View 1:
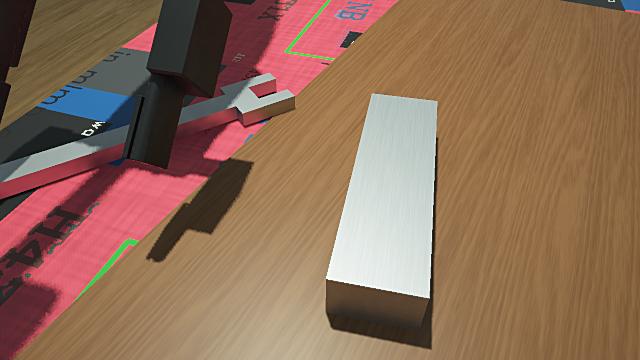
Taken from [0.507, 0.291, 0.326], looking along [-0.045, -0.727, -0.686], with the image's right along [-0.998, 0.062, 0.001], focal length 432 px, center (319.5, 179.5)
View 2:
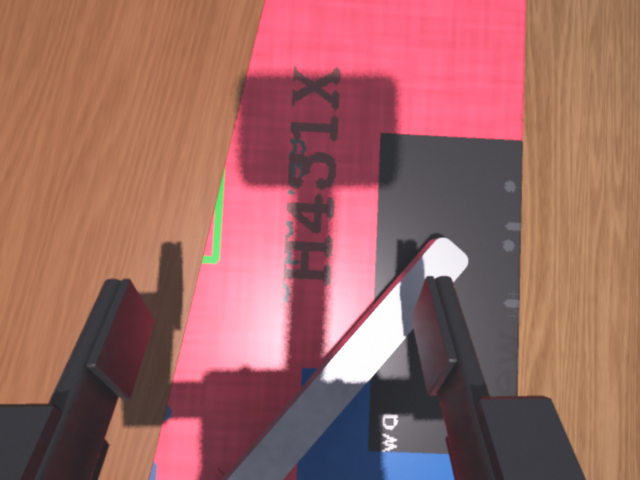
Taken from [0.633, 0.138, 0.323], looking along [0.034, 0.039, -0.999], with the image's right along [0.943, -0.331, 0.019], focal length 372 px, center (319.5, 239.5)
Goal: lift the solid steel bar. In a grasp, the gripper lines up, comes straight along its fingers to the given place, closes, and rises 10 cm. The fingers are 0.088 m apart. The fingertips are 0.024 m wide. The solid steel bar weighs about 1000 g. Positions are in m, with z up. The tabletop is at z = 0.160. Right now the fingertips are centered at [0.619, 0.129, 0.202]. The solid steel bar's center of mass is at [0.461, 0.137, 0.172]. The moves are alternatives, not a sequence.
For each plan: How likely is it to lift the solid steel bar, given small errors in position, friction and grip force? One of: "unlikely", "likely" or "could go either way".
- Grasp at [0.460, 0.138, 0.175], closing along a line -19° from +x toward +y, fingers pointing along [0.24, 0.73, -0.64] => likely
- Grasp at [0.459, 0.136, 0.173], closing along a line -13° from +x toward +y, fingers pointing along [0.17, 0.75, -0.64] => likely
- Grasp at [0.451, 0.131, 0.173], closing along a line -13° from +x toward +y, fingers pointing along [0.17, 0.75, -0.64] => likely
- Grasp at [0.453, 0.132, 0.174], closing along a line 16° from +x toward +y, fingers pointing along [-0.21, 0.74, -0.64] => could go either way
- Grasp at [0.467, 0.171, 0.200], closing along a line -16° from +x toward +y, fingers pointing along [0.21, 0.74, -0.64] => unlikely
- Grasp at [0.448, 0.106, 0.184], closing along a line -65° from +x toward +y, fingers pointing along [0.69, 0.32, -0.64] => unlikely
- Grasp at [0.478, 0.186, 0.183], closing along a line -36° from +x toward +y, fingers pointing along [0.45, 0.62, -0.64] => unlikely
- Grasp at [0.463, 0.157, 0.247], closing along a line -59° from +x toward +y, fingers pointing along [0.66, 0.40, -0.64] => unlikely
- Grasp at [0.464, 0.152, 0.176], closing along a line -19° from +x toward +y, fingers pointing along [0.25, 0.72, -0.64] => likely
